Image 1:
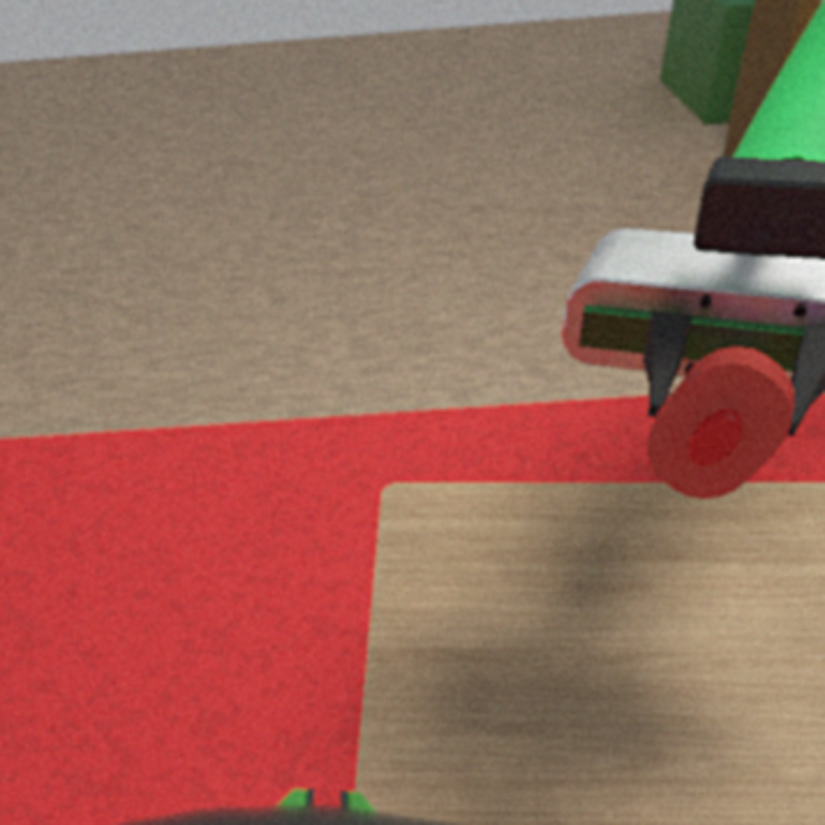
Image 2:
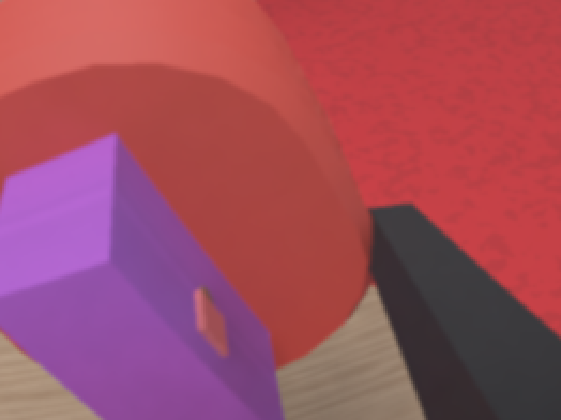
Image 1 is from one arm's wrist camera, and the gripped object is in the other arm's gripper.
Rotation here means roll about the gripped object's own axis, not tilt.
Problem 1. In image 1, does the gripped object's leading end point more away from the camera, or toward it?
Toward
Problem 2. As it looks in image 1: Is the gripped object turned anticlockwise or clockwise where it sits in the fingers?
Clockwise
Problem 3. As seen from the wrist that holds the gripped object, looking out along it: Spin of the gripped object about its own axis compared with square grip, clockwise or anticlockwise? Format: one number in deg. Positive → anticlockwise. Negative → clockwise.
28
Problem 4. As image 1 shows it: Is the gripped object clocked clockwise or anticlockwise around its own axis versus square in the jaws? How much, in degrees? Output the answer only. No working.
Clockwise, 28°
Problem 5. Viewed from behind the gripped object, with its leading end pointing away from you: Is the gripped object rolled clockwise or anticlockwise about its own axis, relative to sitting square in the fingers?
Anticlockwise
